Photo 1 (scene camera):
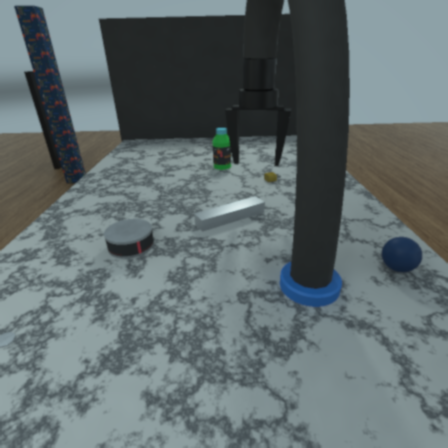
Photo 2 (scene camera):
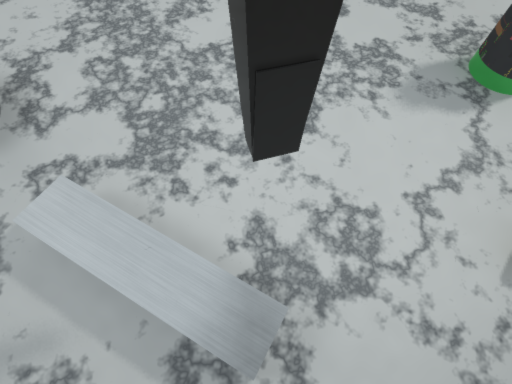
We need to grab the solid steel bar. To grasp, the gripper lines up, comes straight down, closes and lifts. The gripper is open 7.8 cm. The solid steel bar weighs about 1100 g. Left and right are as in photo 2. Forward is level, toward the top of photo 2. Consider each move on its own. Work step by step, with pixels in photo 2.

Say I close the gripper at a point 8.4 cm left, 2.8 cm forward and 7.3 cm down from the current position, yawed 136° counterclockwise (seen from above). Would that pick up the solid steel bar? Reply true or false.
Open fingertips: (76, 321) and (170, 194)
Their height above the table: 2.9 cm
Way in: clear.
Between the pads: nothing. They close 0.3 cm short of it.
Answer: false

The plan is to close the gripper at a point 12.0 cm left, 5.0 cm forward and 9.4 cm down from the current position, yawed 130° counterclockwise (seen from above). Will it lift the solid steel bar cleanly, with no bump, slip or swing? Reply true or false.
Open fingertips: (35, 279) and (132, 182)
Their height above the table: 0.8 cm
Way in: clear.
The fingers overlap it by 1.8 cm from their tips.
Width at the pads: 3.6 cm
Once gripped, the pads press on it head-on.
Weight: about 1100 g
Center of mass: (149, 268), 5.2 cm horizontally from the middle of where it's gripped
That's more twist than the pads can resist.
Answer: false

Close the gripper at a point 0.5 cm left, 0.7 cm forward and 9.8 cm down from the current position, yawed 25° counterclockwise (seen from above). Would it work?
Open fingertips: (230, 252) and (326, 357)
Their height above the table: 0.4 cm
Way in: clear.
The fingers overlap it by 2.2 cm from their tips.
They only catch its edge, so the first finger pushes it aside.
Answer: No.

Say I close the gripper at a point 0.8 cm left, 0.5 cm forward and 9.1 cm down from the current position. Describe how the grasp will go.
Open fingertips: (249, 238) and (294, 381)
Their height above the table: 1.1 cm
Way in: clear.
The fingers overlap it by 1.5 cm from their tips.
They meet a corner or a slope.
That's too steep for friction to hold.
Answer: It slips out as the fingers close.

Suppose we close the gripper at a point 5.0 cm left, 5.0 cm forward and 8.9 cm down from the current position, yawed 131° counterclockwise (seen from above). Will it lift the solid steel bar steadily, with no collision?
Open fingertips: (157, 279) and (235, 180)
Their height above the table: 1.3 cm
Way in: a finger hits the solid steel bar at (163, 282).
Answer: No.
